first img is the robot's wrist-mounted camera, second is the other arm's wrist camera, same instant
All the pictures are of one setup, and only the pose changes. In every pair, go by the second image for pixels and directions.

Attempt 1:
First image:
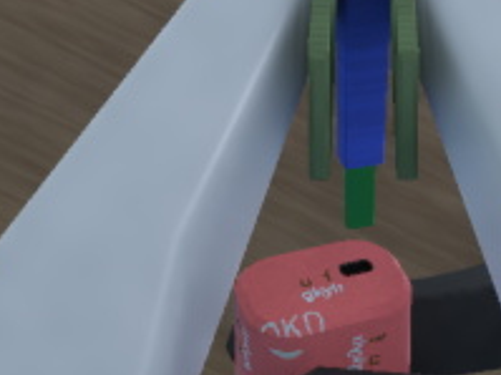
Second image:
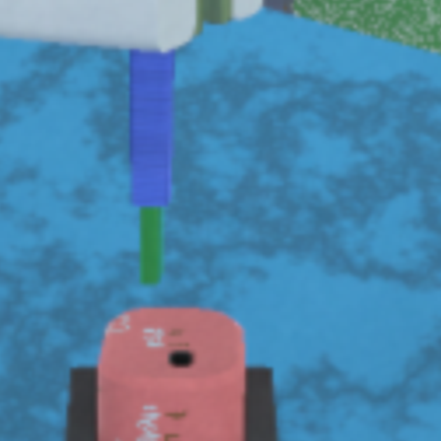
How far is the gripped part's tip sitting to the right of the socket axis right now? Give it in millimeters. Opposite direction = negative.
-3.1
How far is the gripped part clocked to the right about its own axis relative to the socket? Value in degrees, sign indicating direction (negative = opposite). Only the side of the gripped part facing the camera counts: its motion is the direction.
-3
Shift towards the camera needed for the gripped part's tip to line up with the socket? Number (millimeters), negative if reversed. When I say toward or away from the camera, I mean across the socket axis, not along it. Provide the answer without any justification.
1.0
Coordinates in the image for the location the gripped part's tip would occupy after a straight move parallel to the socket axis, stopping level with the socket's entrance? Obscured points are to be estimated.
(150, 354)
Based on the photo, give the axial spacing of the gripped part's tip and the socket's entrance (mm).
8.4 mm

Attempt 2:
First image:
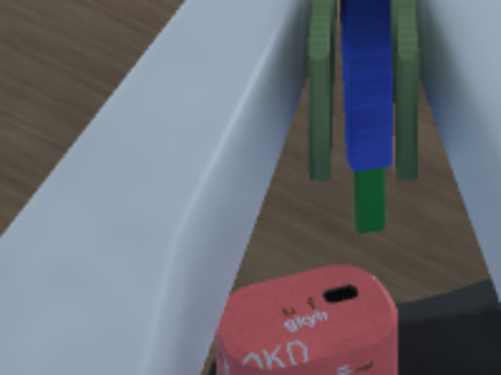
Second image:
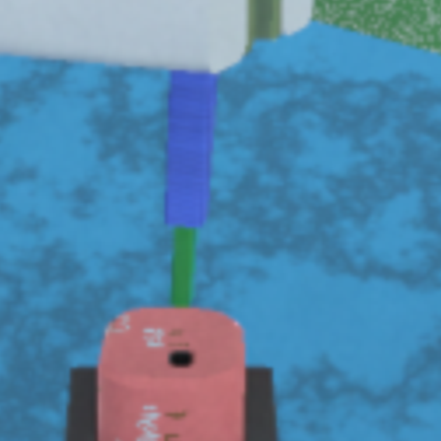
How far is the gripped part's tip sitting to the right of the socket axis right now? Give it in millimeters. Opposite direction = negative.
-0.1
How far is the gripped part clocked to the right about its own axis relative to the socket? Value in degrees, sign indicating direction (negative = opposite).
-8
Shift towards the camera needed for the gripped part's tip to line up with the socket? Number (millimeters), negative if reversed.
-3.7
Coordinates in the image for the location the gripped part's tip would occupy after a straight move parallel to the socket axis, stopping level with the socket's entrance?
(180, 373)
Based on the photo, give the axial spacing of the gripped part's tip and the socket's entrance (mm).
7.9 mm

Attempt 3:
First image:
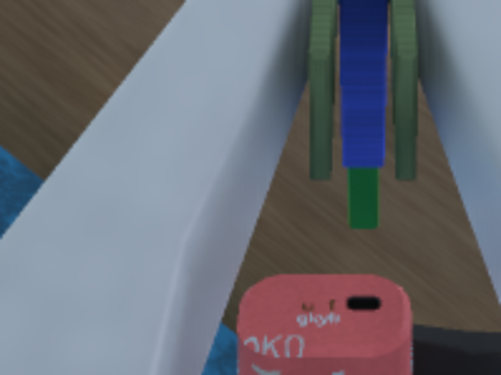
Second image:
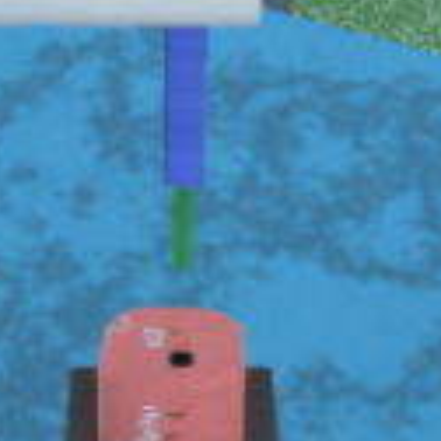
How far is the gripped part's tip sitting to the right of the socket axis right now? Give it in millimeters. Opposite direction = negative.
0.0
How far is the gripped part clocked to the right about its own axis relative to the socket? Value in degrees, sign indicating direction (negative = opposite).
0
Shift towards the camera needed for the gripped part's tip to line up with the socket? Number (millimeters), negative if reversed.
0.0
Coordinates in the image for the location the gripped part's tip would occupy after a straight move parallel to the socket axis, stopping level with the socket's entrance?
(181, 358)
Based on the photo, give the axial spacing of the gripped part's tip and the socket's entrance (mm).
10.7 mm

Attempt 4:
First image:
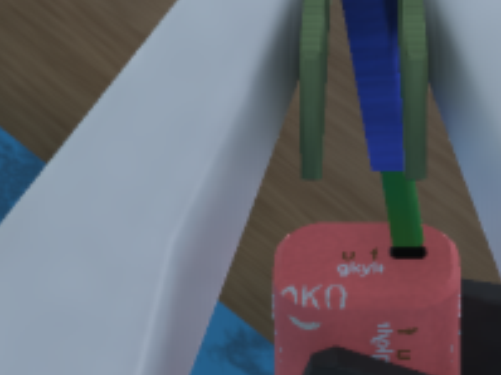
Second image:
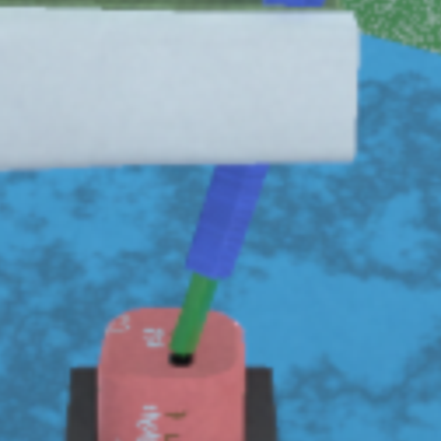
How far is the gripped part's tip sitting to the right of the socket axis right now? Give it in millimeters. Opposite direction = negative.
0.0
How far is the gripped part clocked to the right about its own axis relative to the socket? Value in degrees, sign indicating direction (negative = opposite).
-25
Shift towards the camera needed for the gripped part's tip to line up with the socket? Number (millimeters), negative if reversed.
0.0
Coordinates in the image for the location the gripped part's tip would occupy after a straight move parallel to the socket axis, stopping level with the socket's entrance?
(181, 358)
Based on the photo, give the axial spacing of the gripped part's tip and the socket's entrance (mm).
1.0 mm
